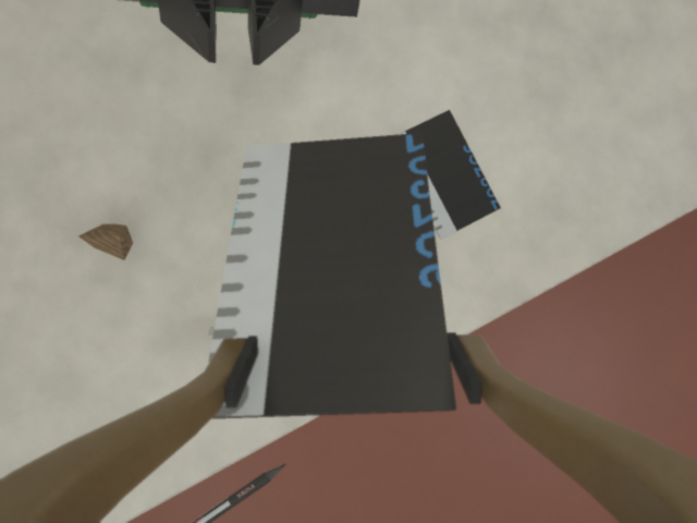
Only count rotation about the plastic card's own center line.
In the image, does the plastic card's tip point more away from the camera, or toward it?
away
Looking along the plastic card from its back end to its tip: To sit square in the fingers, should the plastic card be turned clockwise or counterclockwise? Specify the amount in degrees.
clockwise, 4.8 deg
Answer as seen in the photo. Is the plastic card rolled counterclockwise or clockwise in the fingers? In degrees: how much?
counterclockwise, 4.8 deg
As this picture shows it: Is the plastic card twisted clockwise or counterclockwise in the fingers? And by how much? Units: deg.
counterclockwise, 4.8 deg
